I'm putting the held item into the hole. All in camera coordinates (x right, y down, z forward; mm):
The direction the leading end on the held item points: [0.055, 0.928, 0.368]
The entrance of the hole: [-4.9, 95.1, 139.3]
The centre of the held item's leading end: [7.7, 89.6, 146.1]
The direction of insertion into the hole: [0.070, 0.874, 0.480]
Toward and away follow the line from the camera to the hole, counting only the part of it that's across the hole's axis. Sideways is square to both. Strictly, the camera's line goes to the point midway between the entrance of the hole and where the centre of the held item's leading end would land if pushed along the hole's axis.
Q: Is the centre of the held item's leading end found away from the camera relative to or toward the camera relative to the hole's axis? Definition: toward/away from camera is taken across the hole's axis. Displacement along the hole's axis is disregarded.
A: away

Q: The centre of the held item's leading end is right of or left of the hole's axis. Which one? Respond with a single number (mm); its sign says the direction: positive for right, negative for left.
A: 14

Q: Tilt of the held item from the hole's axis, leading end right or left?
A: left

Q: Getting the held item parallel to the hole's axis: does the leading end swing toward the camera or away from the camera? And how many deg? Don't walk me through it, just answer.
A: away, 7.0°
